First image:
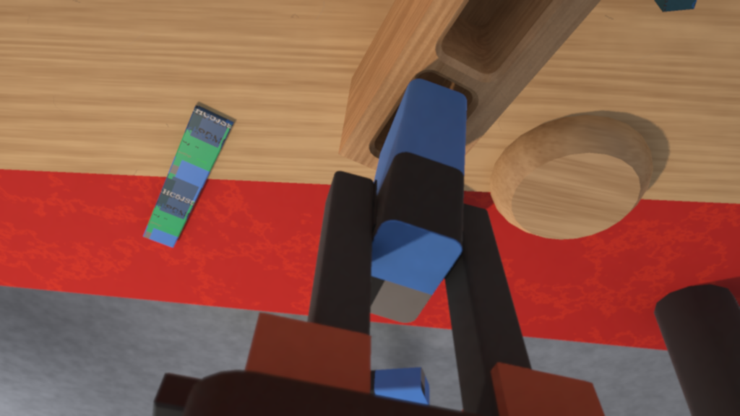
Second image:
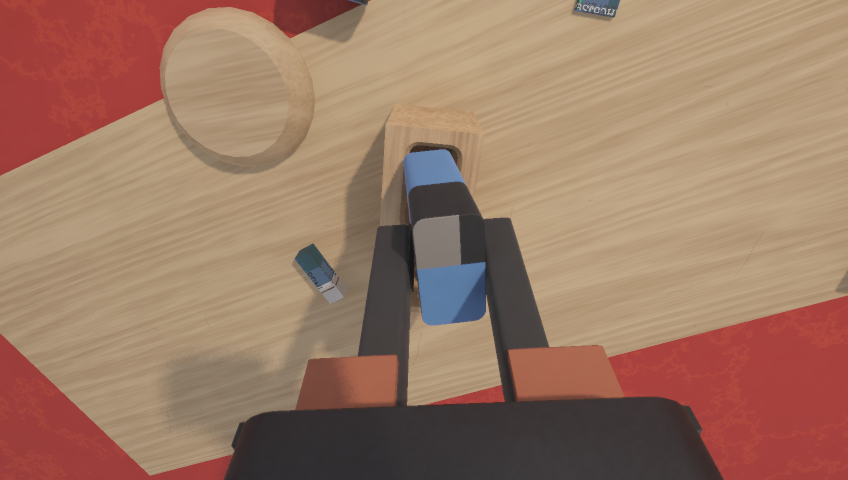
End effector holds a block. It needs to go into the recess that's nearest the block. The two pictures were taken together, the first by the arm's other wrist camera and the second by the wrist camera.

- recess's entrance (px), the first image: (421, 125)
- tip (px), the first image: (420, 130)
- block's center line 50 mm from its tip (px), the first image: (406, 225)
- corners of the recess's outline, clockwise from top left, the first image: (423, 70), (478, 98), (418, 171), (370, 150)
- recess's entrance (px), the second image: (429, 190)
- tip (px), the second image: (430, 193)
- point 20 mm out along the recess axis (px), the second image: (429, 206)
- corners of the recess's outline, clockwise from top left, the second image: (409, 145), (459, 150), (447, 231), (402, 227)
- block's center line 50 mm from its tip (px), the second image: (443, 244)
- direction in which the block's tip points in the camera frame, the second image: [-0.07, -0.46, 0.88]
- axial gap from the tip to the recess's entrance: 3.2 mm
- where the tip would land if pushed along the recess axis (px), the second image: (430, 190)
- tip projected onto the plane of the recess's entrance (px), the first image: (420, 125)
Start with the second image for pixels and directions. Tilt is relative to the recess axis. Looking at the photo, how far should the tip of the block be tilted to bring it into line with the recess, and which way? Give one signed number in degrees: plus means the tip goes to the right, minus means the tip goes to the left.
6°
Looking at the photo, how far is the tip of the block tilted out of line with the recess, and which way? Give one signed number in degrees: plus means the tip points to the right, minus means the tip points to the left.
-6°
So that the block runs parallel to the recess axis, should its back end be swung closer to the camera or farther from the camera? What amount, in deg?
closer, 1°
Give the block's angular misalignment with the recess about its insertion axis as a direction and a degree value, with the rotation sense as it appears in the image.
anticlockwise 10 deg
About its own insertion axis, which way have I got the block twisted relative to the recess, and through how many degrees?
Counterclockwise, through 10 degrees.
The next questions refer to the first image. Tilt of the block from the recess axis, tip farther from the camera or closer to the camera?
farther
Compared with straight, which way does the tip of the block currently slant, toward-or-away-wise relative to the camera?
Away from the camera
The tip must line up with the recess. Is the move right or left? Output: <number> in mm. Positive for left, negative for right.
-0.1
